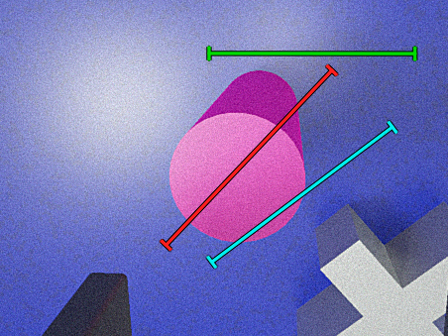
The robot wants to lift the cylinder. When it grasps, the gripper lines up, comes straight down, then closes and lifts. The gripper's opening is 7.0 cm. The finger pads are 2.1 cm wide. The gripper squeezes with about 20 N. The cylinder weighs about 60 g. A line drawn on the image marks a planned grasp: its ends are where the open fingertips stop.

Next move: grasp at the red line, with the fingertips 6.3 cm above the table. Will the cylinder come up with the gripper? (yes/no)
yes
